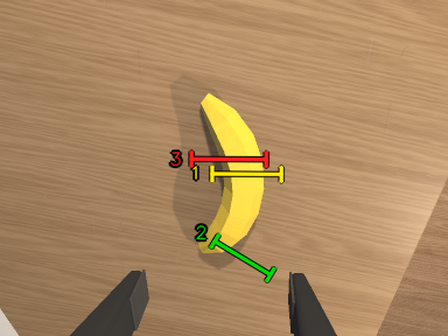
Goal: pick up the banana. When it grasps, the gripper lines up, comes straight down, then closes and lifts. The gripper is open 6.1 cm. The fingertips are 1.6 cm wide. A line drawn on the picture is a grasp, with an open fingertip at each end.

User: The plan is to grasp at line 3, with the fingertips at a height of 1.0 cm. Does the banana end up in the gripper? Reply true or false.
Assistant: true
